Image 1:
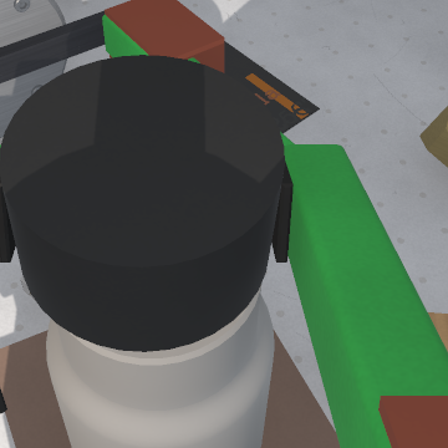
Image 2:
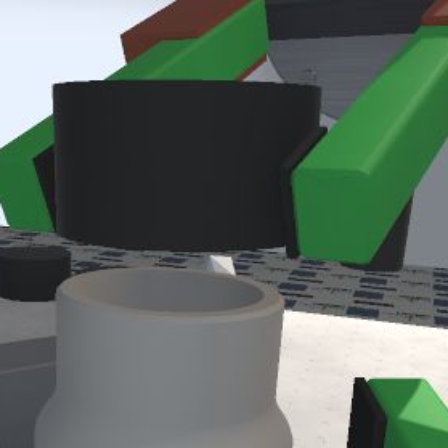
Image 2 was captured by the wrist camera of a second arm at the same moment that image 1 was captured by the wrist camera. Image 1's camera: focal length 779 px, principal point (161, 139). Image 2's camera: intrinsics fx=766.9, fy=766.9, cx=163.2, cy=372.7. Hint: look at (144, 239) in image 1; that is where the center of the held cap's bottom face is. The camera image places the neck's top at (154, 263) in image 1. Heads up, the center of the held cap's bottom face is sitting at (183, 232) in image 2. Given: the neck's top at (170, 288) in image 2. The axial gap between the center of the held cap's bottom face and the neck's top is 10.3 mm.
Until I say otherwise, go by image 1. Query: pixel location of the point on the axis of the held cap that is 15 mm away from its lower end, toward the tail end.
(143, 186)
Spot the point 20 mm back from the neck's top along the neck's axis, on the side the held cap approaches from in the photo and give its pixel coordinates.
(149, 198)
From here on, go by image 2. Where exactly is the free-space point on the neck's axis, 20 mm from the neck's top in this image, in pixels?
(175, 177)
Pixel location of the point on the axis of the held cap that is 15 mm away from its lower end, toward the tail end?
(185, 146)
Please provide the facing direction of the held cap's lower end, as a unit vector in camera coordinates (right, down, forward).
[-0.01, 0.95, 0.30]
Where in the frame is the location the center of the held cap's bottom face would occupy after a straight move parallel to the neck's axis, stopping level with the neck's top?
(180, 288)
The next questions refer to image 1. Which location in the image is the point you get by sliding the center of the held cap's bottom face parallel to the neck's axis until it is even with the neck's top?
(147, 270)
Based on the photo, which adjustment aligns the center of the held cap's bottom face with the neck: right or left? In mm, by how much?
Right, 1.4 mm
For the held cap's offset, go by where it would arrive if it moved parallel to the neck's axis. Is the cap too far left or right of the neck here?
left
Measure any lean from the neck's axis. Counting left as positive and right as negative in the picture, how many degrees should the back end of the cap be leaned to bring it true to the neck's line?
2°
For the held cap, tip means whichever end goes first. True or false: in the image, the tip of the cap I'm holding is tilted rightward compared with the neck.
False
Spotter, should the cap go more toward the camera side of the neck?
No
